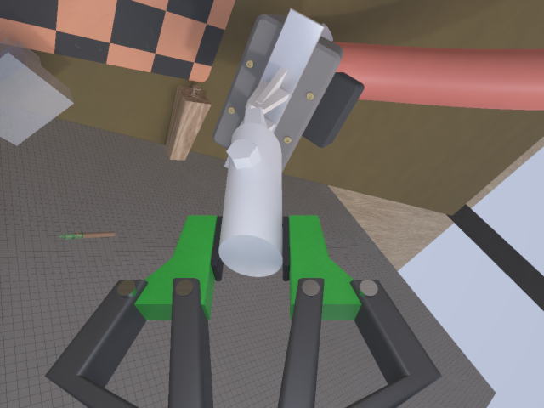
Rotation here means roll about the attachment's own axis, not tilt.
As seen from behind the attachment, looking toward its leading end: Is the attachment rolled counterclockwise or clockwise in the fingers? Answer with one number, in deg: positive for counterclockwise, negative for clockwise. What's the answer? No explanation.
+11

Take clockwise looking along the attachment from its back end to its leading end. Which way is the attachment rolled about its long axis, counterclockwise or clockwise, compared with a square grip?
Counterclockwise

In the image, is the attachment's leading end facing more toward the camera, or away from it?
Away

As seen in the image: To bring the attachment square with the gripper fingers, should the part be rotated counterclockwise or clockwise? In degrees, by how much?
Clockwise, 11°
